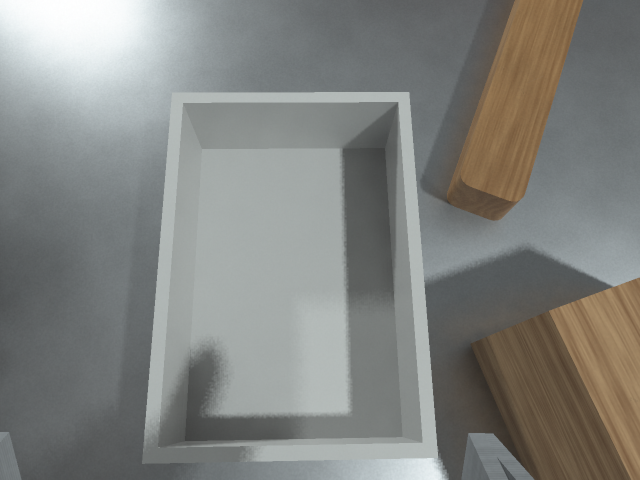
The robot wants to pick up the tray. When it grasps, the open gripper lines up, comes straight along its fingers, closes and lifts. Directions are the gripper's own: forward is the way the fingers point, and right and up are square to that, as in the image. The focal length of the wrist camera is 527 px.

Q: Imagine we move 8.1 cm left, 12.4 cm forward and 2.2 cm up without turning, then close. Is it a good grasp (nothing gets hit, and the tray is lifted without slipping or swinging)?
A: No.

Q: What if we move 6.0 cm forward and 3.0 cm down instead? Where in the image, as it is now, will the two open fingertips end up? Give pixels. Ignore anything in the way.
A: [151, 375] and [393, 376]

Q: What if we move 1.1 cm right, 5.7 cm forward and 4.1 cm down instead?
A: [192, 417] and [432, 418]
